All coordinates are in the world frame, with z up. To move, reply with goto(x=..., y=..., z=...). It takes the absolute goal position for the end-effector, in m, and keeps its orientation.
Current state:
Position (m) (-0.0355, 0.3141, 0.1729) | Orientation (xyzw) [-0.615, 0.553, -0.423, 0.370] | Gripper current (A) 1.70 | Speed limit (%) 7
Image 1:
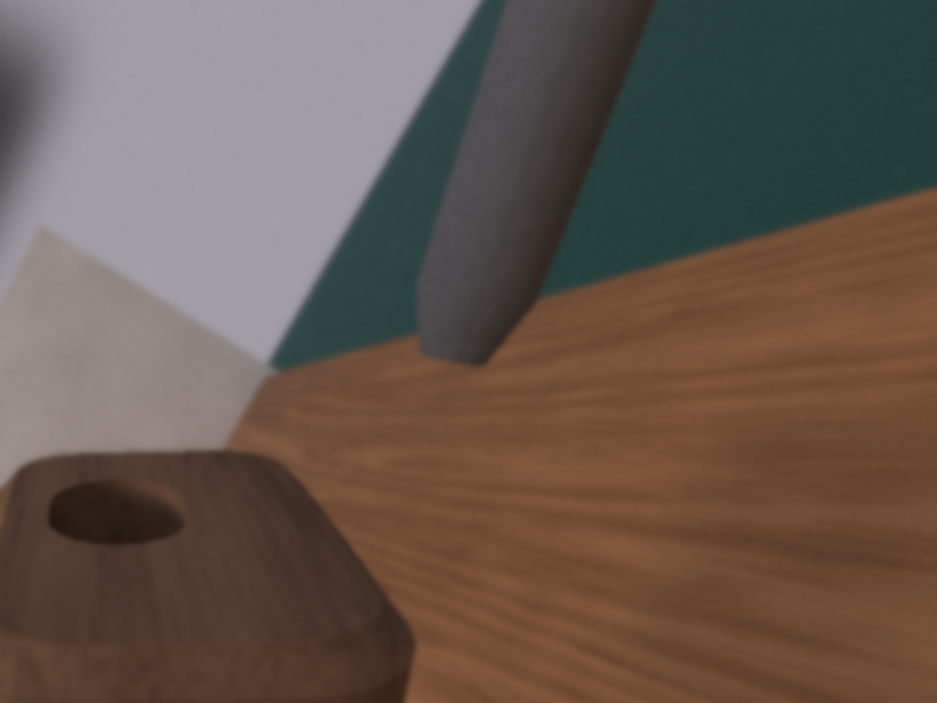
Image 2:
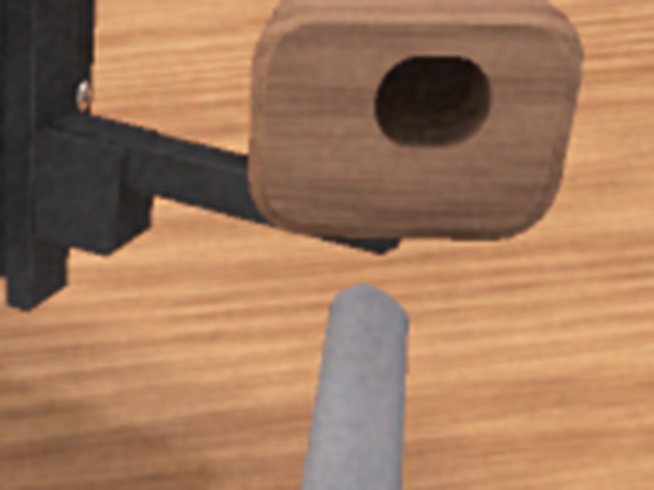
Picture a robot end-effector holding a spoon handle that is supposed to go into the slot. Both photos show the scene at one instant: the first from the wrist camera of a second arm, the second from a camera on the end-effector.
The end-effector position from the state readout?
(-0.0355, 0.3141, 0.1729)

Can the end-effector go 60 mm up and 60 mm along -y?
goto(x=-0.0355, y=0.2541, z=0.2329)
